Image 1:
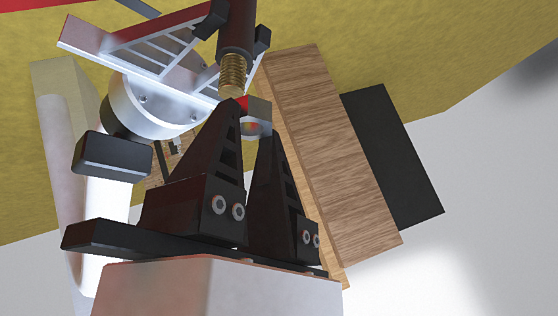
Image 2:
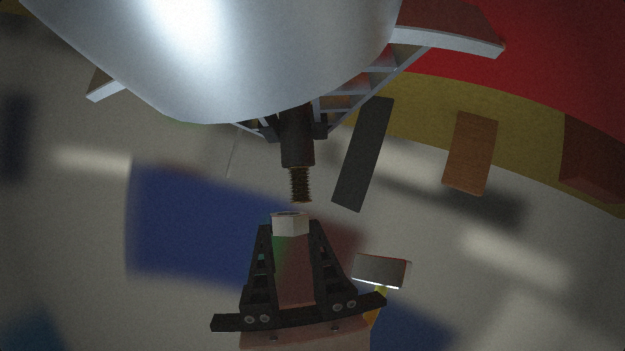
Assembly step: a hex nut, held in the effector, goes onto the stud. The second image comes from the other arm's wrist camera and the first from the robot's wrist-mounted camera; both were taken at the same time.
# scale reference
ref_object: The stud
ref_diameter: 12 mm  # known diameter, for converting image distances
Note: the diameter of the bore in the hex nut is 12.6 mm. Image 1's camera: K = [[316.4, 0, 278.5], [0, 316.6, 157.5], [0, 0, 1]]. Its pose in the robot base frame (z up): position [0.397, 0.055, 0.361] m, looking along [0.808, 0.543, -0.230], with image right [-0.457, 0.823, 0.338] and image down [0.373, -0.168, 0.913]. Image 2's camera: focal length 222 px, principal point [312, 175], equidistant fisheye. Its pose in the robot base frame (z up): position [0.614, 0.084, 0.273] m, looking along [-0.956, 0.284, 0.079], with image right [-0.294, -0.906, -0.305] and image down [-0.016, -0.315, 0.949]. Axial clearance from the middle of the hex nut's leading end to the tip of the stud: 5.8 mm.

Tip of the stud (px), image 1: [230, 93]
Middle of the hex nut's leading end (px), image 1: [249, 108]
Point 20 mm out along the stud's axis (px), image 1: [227, 134]
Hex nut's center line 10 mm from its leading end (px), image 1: [249, 128]
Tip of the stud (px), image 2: [301, 202]
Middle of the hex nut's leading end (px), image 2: [288, 213]
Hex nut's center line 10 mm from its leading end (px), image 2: [289, 231]
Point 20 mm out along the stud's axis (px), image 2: [304, 240]
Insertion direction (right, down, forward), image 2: [-0.08, -1.00, 0.04]
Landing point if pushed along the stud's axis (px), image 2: [287, 202]
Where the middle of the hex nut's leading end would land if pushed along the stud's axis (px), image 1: [250, 97]
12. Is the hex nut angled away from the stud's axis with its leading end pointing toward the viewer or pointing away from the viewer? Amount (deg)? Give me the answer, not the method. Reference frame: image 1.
1.3 degrees toward
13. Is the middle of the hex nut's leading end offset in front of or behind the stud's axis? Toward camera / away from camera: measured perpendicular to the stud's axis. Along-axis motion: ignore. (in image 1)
Behind
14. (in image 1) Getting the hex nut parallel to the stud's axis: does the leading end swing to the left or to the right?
Right
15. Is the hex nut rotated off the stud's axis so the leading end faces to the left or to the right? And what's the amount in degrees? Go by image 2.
2.4 degrees right
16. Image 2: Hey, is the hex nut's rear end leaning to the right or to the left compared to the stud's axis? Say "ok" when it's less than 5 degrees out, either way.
ok
